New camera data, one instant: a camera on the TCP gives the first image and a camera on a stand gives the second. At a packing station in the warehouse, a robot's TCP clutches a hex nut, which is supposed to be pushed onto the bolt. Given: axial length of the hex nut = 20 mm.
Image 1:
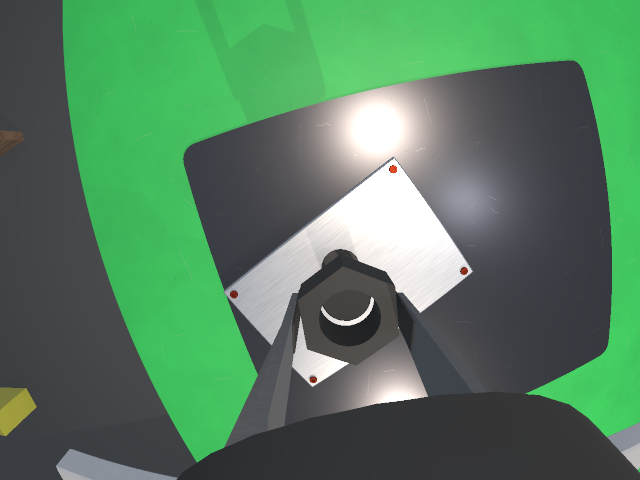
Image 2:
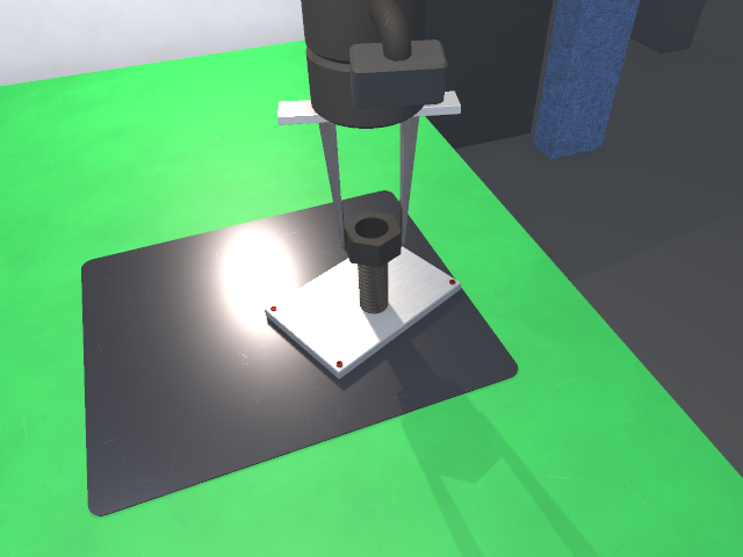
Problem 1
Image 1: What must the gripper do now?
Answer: It's lined up and straight, so guide it straight on.
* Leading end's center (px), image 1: (346, 300)
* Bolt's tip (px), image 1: (346, 298)
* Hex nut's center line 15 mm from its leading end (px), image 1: (349, 313)
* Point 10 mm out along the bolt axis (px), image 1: (347, 306)
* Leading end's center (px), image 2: (372, 249)
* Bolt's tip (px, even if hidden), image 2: (372, 252)
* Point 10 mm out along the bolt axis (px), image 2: (372, 241)
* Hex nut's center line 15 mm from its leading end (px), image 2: (371, 233)
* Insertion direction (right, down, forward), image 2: [0.03, 0.74, 0.67]
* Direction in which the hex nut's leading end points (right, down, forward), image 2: [0.03, 0.74, 0.67]
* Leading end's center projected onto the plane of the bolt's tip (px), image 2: (372, 252)
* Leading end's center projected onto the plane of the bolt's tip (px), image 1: (346, 298)

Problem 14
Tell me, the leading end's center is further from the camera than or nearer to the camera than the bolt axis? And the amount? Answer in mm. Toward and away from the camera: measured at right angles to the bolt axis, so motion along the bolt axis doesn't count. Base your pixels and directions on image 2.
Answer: 0.0 mm
